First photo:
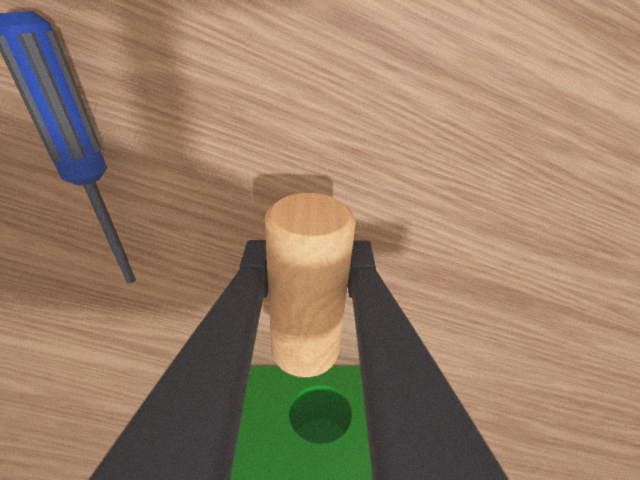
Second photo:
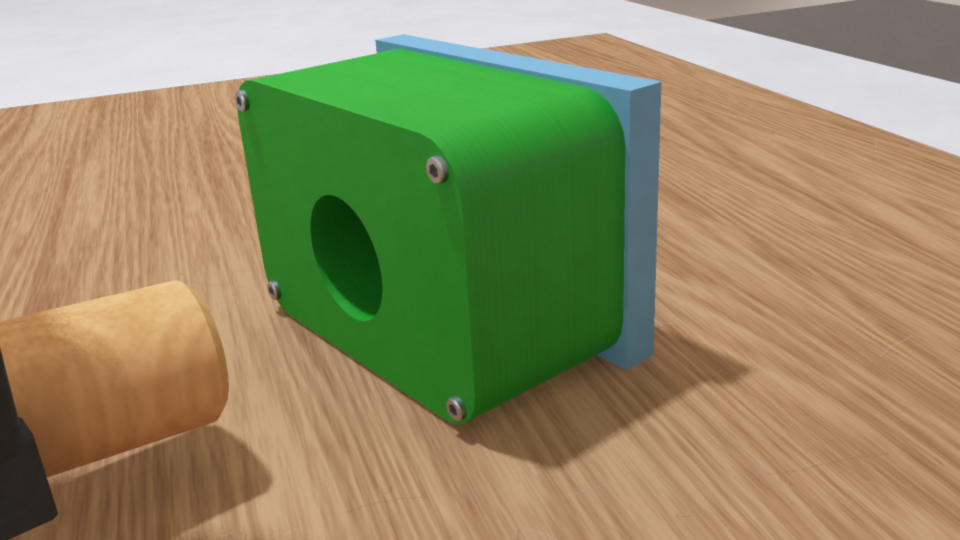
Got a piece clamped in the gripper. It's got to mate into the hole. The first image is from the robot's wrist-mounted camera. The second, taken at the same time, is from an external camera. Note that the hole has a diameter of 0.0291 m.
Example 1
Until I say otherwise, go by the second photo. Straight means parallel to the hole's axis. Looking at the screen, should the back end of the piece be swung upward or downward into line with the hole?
downward
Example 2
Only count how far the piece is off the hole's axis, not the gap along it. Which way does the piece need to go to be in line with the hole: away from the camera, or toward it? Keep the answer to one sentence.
It needs to go away from the camera.
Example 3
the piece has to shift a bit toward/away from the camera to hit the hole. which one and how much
away, 4 mm
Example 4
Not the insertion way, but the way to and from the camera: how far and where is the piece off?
4 mm too close to the camera
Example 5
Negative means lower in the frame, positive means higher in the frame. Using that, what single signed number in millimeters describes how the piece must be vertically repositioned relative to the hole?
+7 mm
